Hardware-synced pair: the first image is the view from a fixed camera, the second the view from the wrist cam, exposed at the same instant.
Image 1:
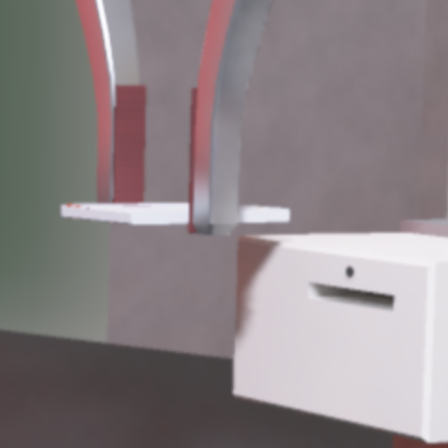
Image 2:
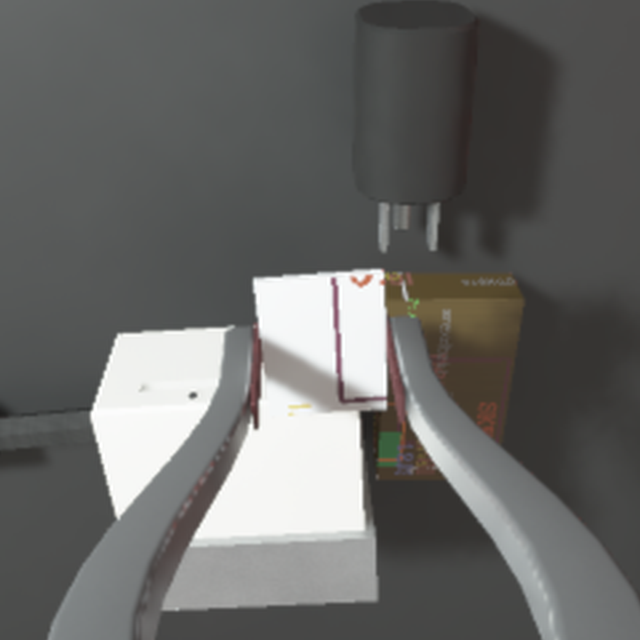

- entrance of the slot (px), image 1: [350, 296]
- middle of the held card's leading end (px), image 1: [251, 211]
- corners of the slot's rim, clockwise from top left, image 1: [308, 281], [394, 294], [394, 311], [307, 297]
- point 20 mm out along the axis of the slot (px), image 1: [252, 299]
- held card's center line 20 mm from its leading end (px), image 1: [155, 213]
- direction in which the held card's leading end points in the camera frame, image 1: [0.78, -0.05, 0.62]
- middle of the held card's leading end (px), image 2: [327, 410]
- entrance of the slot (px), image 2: [194, 384]
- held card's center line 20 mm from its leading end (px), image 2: [322, 329]
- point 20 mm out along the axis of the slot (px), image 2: [182, 308]
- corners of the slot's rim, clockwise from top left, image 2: [141, 383], [250, 376], [250, 384], [138, 391]
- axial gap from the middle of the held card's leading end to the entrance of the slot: 1.1 mm
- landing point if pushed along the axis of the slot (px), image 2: [328, 414]
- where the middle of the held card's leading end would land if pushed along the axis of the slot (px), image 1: [256, 211]

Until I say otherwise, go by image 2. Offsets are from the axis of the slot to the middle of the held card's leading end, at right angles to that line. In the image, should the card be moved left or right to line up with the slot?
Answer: Left

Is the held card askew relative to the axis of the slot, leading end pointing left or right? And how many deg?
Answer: 0°

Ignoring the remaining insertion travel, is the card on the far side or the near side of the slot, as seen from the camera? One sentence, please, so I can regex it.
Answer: It is on the near side.

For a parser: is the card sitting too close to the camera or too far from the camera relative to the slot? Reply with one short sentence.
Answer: It is too close to the camera.
